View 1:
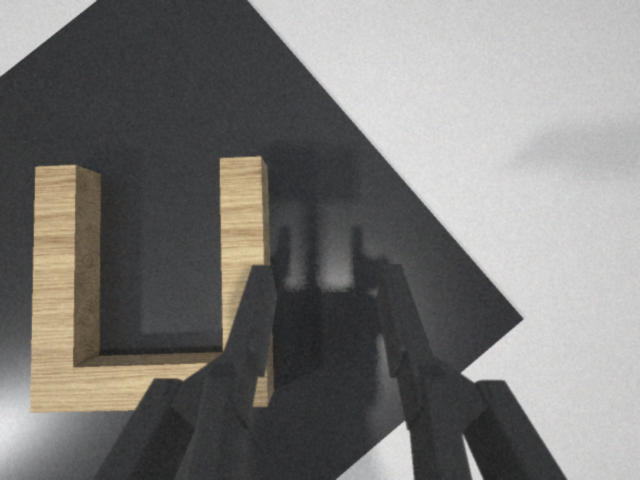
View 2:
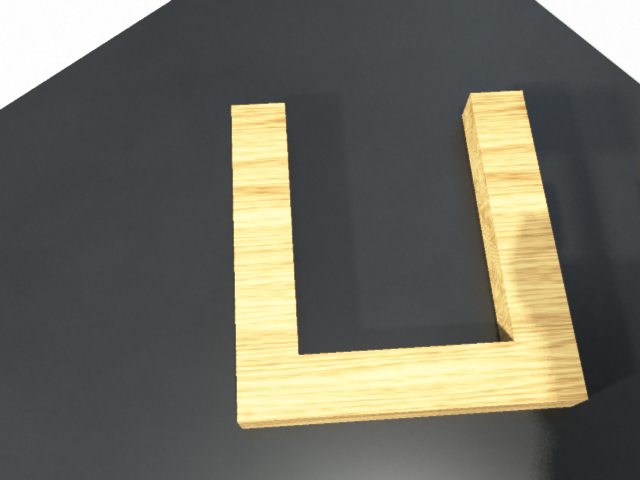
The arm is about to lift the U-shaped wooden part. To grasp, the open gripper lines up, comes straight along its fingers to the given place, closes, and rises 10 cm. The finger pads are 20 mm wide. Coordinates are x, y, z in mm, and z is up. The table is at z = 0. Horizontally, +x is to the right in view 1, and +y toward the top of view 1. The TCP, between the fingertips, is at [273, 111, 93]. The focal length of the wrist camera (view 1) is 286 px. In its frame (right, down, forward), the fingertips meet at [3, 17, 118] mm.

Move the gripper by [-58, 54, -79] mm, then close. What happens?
It's held firmly, and lifts cleanly.
